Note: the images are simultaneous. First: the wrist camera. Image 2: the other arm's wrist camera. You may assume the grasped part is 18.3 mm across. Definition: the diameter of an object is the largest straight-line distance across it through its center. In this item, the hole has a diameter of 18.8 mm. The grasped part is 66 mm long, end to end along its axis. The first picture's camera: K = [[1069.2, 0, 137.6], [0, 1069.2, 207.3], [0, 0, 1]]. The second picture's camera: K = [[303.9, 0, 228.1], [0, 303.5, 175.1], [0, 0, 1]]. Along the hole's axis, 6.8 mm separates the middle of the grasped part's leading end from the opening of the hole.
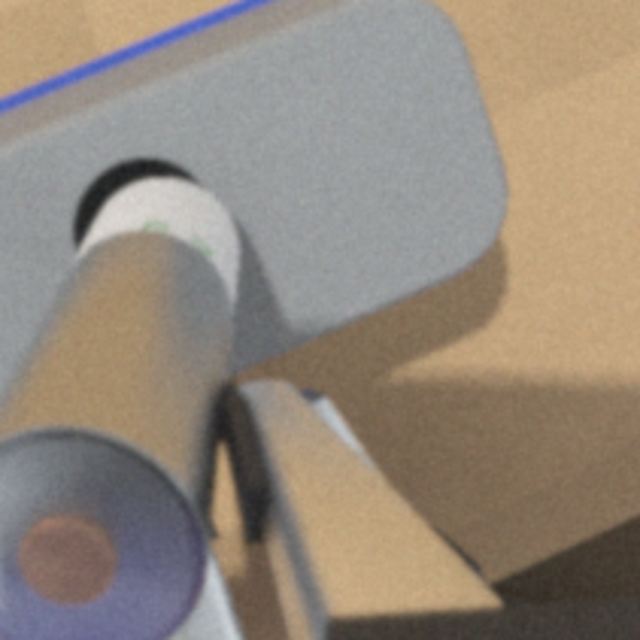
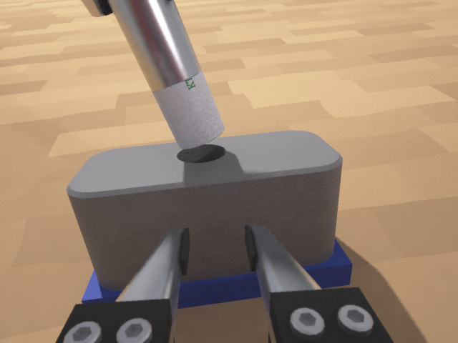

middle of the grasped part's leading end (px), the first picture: x=165, y=249
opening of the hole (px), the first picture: x=144, y=229
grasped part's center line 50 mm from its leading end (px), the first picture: x=104, y=443
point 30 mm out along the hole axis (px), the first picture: x=191, y=286
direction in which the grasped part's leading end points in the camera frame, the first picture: [0.12, -0.27, 0.96]
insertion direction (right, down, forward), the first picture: [-0.15, -0.18, 0.97]
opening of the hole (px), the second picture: x=201, y=153
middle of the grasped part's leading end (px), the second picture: x=202, y=137
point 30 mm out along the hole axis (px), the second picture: x=191, y=70
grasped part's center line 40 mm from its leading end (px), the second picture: x=151, y=23
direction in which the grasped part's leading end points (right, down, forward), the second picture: [0.35, 0.83, 0.43]
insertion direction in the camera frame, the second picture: [0.07, 0.89, 0.44]
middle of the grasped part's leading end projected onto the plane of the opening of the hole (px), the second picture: x=204, y=154
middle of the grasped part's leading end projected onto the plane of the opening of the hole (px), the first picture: x=155, y=238
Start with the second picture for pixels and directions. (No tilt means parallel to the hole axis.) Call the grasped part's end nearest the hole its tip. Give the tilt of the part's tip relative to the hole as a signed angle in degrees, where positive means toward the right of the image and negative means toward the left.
+17°
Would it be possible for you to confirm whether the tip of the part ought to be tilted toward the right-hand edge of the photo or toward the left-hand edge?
It ought to be tilted toward the left-hand edge.
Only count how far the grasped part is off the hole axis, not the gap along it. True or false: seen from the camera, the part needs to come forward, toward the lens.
False
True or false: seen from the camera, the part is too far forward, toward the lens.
True
